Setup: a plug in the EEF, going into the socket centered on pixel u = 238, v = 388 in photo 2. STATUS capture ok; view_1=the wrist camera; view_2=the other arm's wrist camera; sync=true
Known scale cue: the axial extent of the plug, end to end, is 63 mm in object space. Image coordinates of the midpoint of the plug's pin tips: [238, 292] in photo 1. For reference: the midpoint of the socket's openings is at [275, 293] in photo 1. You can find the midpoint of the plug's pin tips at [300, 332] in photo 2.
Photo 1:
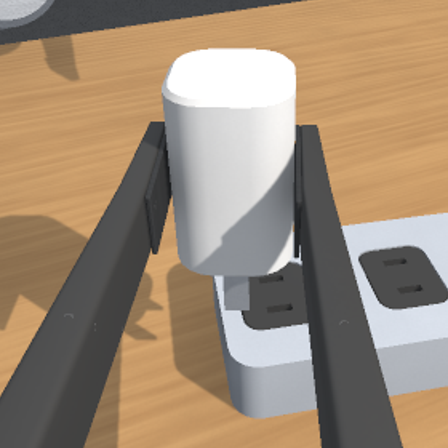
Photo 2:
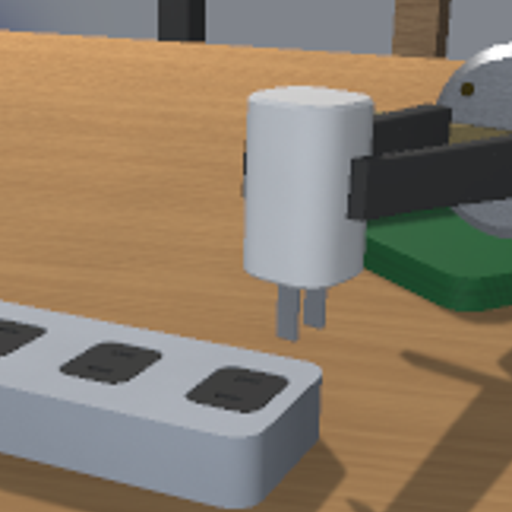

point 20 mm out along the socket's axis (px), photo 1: [275, 239]
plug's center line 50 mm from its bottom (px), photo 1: [232, 127]
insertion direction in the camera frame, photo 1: [0.00, 0.86, 0.52]
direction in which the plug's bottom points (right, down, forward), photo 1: [0.00, 0.85, 0.53]
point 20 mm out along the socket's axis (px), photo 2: [240, 319]
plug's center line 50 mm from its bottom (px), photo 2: [309, 149]
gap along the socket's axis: 14 mm
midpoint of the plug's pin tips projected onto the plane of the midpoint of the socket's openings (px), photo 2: [298, 380]
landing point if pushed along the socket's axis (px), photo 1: [240, 330]
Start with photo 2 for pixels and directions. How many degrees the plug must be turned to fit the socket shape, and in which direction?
13° counterclockwise
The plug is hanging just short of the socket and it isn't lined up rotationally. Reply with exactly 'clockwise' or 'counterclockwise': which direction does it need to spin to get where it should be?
counterclockwise
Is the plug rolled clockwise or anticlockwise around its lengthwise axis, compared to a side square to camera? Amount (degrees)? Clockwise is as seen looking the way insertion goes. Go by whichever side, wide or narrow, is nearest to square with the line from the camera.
Unclear from this view: probably between 56 degrees clockwise and 27 degrees clockwise. I'd look again from closer, or from another side.
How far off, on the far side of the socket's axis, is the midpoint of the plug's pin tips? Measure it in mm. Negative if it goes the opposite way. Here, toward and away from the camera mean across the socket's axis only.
7
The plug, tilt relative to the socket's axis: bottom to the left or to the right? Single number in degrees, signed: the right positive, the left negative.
0
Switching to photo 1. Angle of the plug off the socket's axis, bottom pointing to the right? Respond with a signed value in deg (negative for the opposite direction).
0
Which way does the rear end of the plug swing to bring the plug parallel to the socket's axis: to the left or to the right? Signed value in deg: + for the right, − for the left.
0
